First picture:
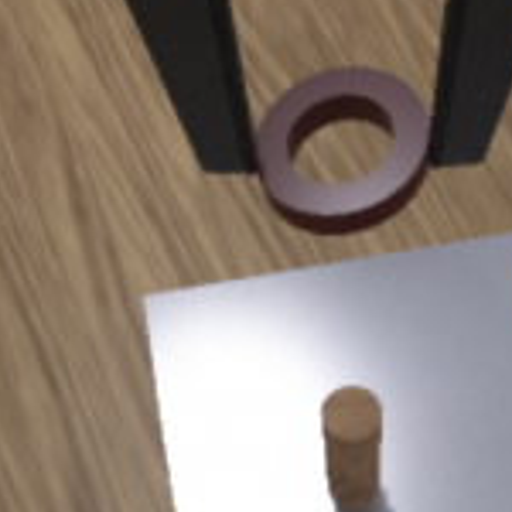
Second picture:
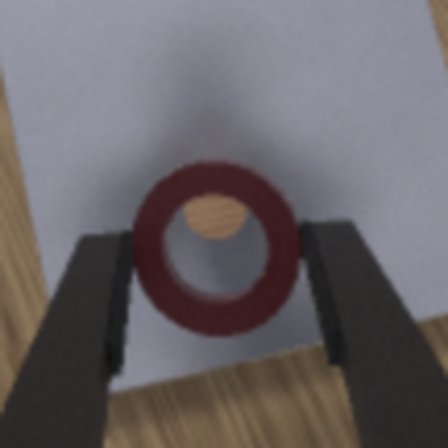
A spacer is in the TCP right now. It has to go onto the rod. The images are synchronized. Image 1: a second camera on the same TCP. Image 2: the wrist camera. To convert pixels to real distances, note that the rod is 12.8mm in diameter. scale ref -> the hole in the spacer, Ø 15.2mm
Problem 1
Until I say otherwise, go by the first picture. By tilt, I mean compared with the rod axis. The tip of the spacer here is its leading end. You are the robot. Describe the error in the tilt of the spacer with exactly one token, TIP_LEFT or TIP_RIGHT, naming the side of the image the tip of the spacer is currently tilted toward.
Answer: TIP_RIGHT
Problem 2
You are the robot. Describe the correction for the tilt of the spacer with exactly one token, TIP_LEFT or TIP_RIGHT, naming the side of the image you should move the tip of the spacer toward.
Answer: TIP_LEFT
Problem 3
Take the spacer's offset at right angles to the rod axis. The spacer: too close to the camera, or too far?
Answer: Too far
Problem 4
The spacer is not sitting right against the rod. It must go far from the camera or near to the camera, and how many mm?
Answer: Near to the camera, by 1.7 mm.
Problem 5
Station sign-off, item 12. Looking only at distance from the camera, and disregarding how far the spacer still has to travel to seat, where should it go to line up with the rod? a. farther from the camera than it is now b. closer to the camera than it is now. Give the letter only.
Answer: b
